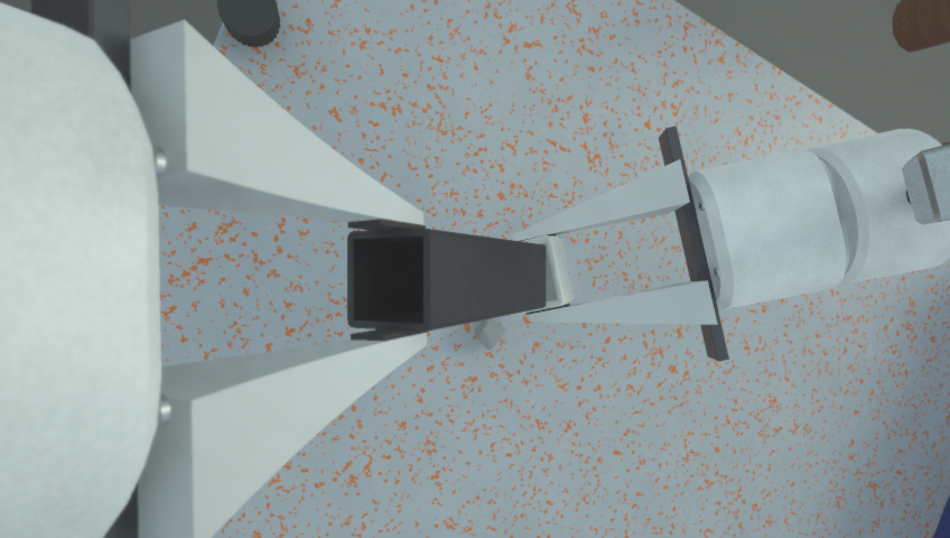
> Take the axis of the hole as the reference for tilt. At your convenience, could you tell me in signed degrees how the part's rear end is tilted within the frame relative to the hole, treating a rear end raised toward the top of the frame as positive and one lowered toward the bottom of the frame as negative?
+2°
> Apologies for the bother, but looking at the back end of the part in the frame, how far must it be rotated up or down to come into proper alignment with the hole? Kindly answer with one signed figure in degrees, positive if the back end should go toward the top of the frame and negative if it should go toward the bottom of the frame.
-2°
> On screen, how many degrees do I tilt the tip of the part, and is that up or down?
2°, up
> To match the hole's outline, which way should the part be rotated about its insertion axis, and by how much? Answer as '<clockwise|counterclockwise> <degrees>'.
counterclockwise 11
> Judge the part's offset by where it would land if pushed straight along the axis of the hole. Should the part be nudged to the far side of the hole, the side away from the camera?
Yes
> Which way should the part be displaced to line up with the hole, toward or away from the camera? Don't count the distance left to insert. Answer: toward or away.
away
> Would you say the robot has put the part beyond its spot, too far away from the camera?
No
